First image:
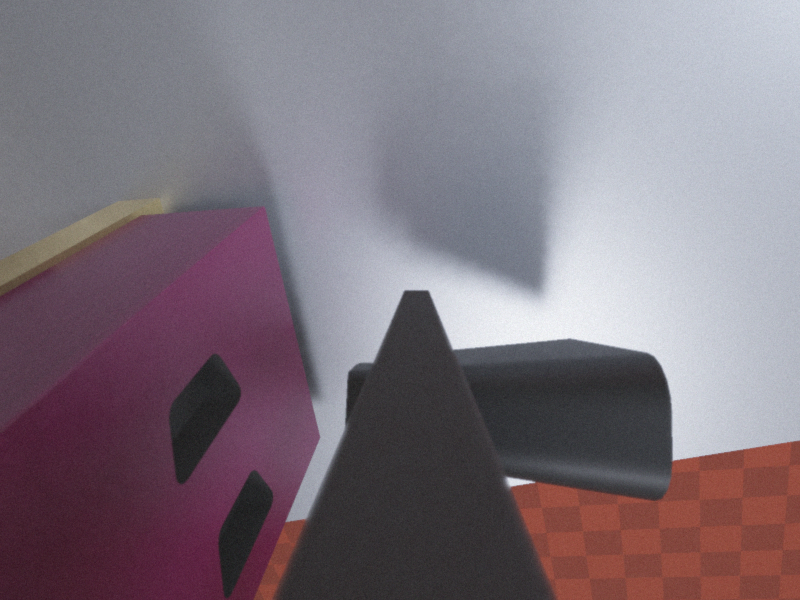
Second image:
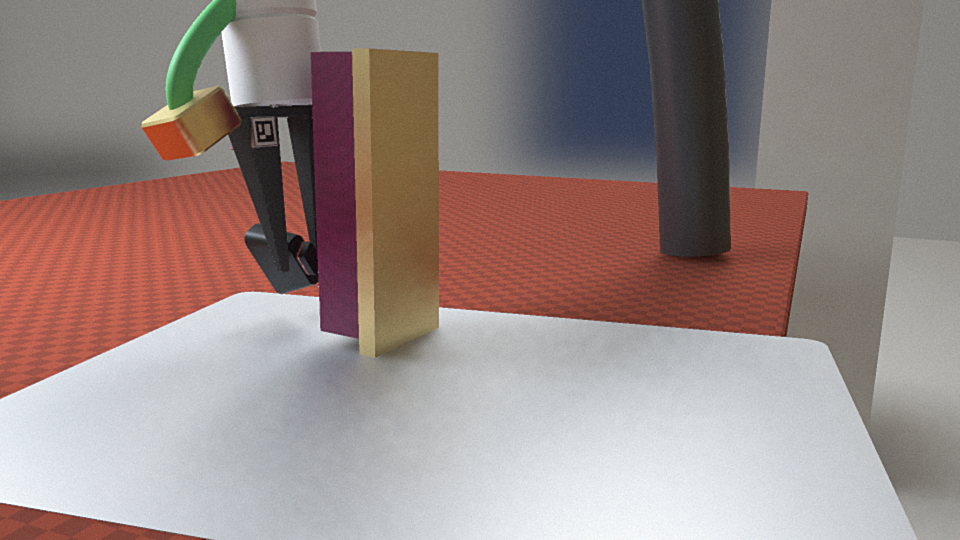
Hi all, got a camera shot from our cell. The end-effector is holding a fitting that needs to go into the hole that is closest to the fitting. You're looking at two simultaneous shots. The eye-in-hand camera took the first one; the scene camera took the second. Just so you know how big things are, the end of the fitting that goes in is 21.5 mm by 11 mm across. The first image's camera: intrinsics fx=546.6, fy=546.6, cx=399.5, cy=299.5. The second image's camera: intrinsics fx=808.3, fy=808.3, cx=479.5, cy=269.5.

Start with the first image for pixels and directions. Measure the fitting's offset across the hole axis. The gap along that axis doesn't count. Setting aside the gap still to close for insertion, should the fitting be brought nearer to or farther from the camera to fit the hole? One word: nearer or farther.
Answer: nearer
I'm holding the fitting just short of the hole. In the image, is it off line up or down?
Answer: up
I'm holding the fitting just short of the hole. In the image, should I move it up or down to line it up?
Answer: down
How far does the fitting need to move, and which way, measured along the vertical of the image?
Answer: 1.5 mm toward the bottom
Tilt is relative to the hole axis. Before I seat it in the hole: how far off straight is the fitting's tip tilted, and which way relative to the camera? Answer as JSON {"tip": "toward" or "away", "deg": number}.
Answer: {"tip": "toward", "deg": 10}
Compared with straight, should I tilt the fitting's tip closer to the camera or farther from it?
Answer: Farther from the camera.
